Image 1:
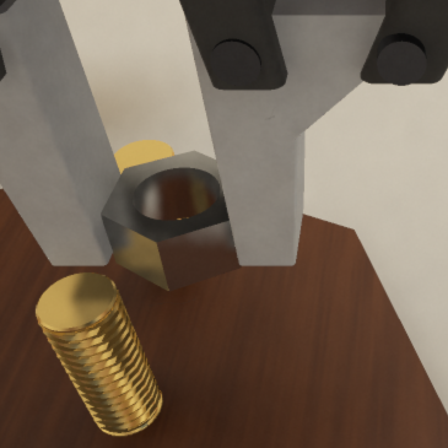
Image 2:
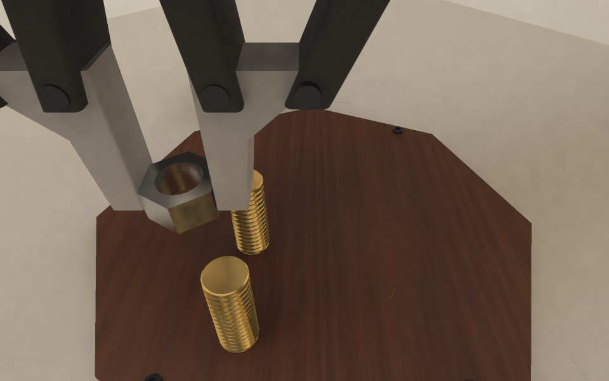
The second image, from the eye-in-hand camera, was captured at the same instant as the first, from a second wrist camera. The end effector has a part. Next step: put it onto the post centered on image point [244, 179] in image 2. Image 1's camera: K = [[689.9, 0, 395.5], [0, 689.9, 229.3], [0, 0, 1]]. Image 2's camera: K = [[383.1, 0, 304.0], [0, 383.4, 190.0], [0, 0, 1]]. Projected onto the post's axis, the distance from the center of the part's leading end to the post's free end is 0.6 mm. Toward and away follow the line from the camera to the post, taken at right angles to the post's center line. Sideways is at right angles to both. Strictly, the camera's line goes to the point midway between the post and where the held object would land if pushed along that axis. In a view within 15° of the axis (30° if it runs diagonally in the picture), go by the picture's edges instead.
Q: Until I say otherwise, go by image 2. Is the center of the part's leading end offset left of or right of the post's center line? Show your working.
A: Leading end at (188, 204), post at (244, 179)
Gap along the axis ≈ 0.6 mm
Pushed straight on, it lands at (189, 205)
Its miss has a component of 59.2 px left
Scale that way ≈ 4.16 px/mm
Offset = 59.2 / 4.16 = 14.2 mm
=> left
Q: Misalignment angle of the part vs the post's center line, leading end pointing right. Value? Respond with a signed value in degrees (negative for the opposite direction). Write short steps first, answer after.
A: Leading end at (188, 204)
10 mm back along its center line: (177, 172)
If it were straight, that would be at (179, 171)
The difference has a component of 2.2 px left
At about 4.79 px/mm, that's 2.2 / 4.79 = 0.5 mm
Its upper end leans asin(0.5 / 10) = 3° that way, so its leading end points right
=> 3
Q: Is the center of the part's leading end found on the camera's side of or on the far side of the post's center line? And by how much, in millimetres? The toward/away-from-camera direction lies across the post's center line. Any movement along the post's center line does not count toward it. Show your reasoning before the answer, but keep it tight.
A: Image 2: leading end at (188, 204), post at (244, 179)
Image 1: leading end at (188, 242), post at (76, 299)
Let g be the gap along the axis, d the offset away from image 2's camera, and s the offset to the right in image 2
s ≈ -14.2 mm
In image 2 it looks -3.9 mm out along the axis: 0.76 g + 0.65 d + 0.06 s = -3.9
In image 1 it looks 0.9 mm out along the axis: 0.72 g - 0.66 d + 0.22 s = 0.9
Solving: g = 0.6 mm, d = -5.4 mm
=> camera's side, 5.4 mm
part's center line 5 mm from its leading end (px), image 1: (181, 214)
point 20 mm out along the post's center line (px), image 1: (14, 174)
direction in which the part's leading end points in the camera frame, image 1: [-0.04, 0.75, 0.66]
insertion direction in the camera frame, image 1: [0.00, 0.72, 0.69]
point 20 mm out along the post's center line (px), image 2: (234, 111)
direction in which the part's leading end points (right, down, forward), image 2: [0.04, 0.71, 0.71]
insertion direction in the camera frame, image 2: [0.00, 0.73, 0.68]
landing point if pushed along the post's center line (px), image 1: (188, 245)
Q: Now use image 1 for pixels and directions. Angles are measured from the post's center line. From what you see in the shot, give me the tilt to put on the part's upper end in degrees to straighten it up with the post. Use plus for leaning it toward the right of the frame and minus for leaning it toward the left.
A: -3°
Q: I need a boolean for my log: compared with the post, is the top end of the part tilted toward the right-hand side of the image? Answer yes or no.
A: yes
